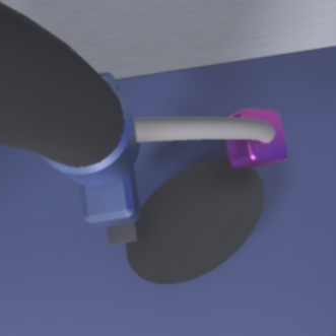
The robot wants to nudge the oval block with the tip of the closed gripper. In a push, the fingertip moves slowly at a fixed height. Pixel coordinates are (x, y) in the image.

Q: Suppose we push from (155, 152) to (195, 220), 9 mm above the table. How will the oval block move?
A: It slides along with almost no turn.
